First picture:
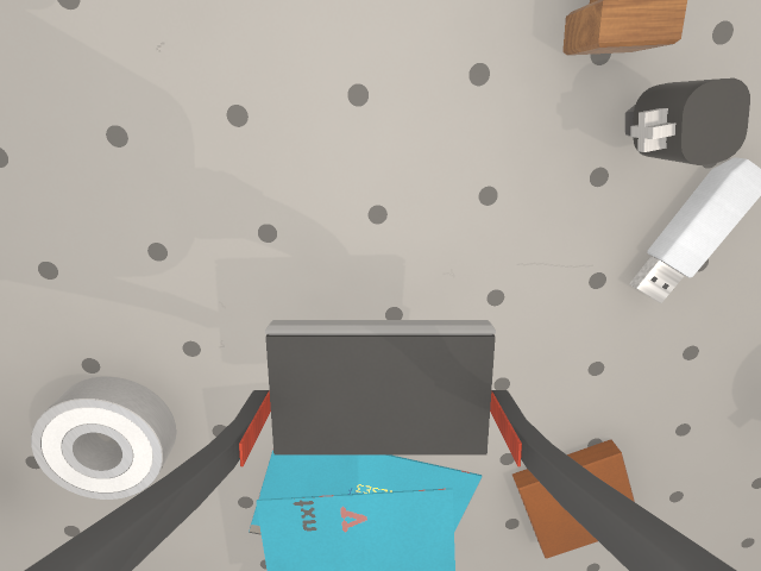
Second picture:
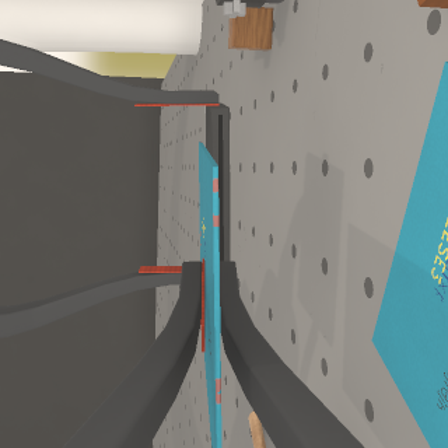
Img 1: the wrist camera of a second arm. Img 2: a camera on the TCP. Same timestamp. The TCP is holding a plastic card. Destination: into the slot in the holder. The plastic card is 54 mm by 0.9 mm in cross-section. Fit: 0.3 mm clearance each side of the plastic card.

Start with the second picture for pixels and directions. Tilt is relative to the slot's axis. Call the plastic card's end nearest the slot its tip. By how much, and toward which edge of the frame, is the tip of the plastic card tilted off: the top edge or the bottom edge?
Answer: 4° toward the bottom edge
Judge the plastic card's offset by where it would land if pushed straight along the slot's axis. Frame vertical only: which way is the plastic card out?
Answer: Toward the bottom
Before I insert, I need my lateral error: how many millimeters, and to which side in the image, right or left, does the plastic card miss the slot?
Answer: 7 mm, left
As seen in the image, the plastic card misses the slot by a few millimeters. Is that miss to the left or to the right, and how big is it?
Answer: To the left, 7 mm
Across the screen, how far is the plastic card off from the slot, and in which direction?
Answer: 7 mm to the left
